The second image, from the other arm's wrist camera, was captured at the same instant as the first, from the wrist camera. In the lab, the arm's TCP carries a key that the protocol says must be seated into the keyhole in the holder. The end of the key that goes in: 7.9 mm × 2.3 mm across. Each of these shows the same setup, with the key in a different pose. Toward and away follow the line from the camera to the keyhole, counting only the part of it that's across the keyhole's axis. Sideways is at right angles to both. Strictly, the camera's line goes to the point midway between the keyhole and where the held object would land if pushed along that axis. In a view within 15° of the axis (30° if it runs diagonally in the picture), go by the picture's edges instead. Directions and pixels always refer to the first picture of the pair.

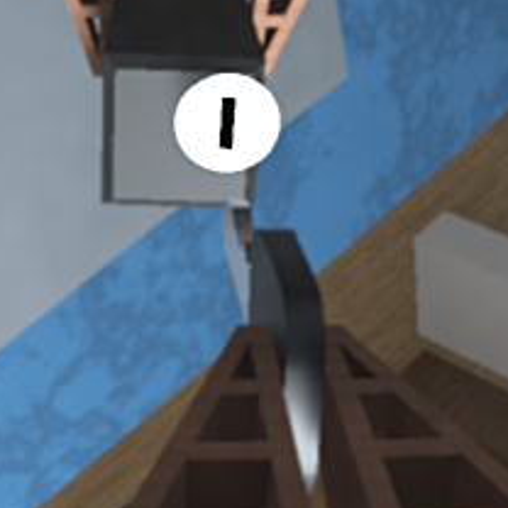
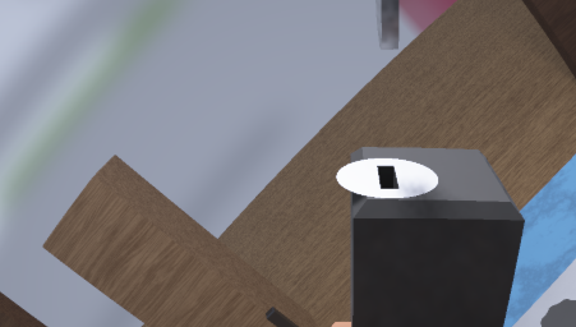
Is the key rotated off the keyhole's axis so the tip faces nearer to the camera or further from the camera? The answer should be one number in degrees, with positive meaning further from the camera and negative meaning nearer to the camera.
3
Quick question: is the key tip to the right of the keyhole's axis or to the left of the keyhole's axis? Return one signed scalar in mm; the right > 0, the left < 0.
-1.1
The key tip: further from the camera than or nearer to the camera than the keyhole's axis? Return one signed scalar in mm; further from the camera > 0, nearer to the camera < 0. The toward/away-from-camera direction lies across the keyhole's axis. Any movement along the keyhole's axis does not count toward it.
5.0
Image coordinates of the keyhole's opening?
(227, 123)
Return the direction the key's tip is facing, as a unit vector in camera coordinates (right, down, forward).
[-0.09, -0.47, 0.88]

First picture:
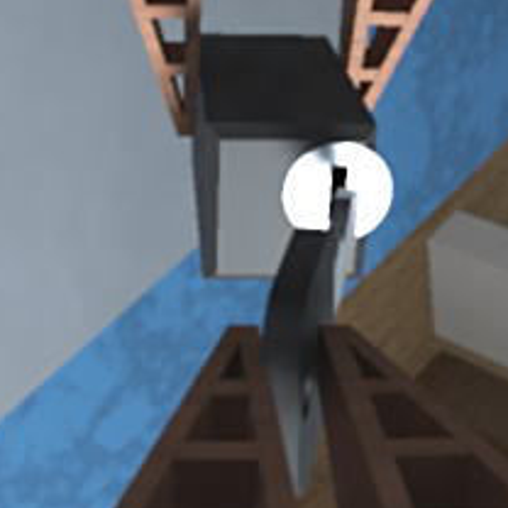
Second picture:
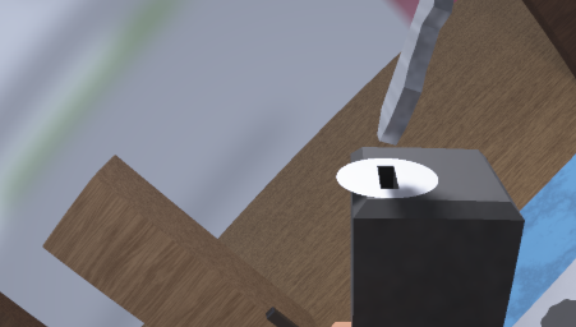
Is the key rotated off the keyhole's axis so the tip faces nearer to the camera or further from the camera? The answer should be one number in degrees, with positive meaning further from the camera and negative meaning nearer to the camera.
7
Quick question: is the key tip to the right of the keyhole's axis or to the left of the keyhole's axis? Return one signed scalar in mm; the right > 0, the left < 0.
1.2
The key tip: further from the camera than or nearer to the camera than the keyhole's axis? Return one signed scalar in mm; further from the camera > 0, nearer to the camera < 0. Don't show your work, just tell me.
-1.6
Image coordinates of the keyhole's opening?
(337, 193)
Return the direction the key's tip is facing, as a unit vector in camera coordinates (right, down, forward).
[0.26, -0.50, 0.83]

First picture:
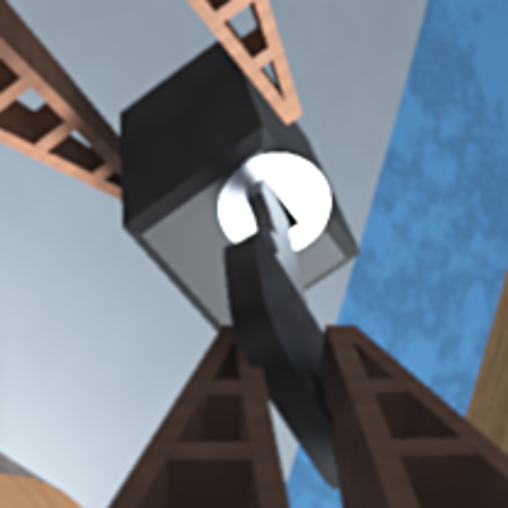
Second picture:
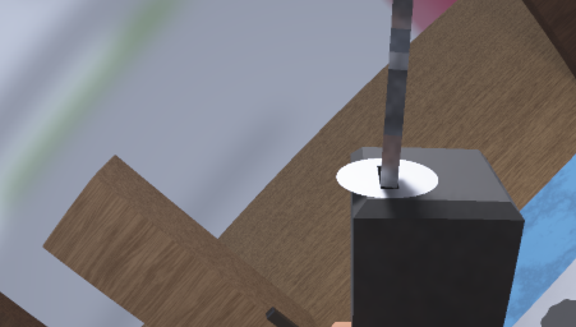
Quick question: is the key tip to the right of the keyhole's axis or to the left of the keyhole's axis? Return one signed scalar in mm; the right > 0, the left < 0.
-0.8
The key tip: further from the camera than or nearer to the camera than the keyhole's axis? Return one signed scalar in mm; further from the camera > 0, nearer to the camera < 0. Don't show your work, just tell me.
-2.6
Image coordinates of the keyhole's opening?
(274, 205)
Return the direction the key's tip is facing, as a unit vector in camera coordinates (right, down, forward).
[-0.02, -0.53, 0.85]

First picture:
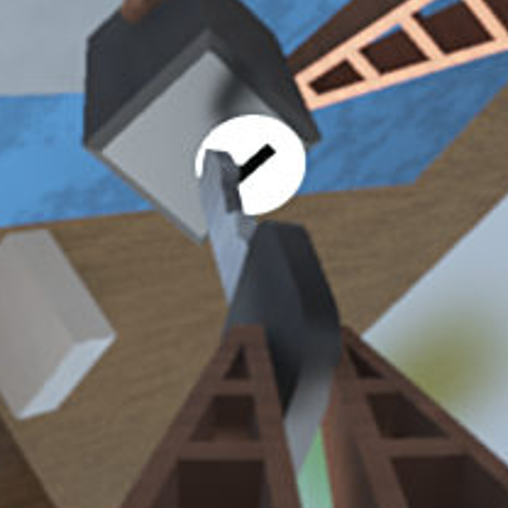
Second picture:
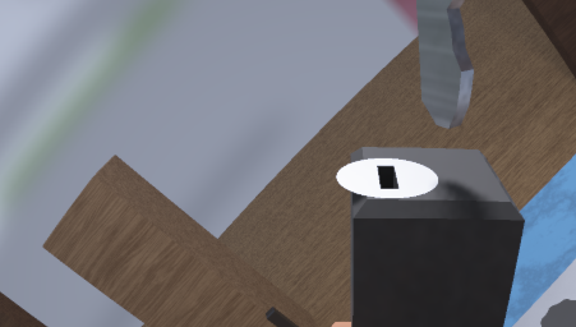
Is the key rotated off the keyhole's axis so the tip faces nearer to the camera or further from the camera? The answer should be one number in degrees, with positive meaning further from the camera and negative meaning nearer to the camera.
-5
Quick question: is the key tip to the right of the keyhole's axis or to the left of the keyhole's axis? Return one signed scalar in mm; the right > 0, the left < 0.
-4.5
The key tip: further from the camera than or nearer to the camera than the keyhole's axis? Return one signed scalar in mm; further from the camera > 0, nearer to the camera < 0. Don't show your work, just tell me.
-6.6
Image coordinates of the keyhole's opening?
(250, 165)
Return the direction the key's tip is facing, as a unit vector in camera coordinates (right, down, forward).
[-0.14, -0.62, 0.77]

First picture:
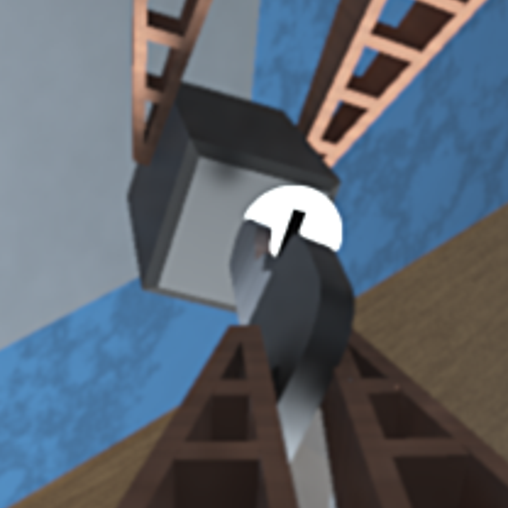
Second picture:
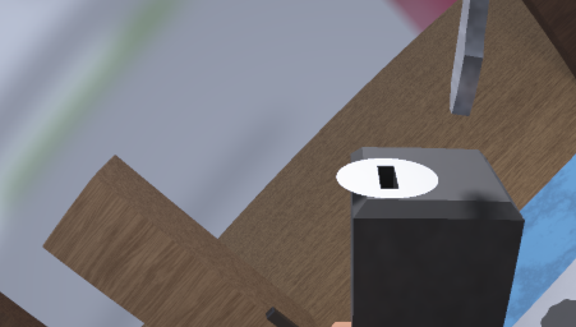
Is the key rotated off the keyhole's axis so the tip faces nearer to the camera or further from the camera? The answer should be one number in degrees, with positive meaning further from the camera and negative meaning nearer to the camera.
3
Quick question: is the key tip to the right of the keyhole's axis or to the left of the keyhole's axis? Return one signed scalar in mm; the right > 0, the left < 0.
-4.8
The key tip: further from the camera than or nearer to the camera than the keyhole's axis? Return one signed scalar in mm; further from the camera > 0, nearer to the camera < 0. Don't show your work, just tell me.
-7.6
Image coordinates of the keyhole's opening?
(290, 235)
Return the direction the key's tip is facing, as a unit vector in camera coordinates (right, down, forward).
[-0.03, -0.40, 0.92]

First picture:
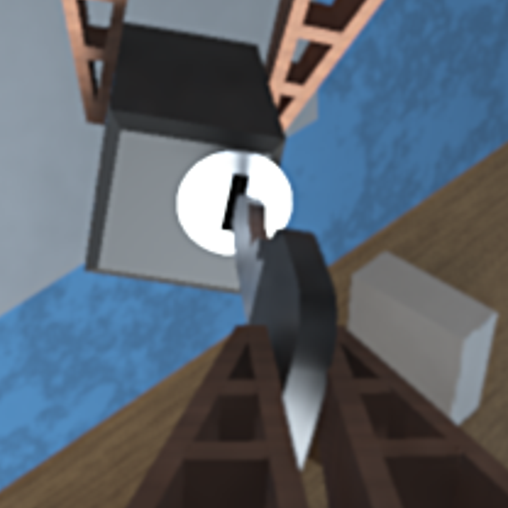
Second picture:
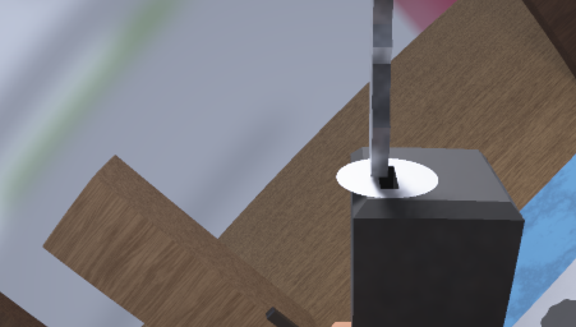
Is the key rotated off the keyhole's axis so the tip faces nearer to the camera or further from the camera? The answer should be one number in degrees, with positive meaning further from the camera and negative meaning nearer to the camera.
3
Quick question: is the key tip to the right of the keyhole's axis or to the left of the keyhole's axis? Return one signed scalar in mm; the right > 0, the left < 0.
1.2
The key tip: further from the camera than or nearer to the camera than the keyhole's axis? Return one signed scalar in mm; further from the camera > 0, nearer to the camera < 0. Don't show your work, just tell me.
0.4
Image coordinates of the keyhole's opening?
(234, 203)
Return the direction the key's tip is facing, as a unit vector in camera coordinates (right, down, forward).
[-0.04, -0.48, 0.88]
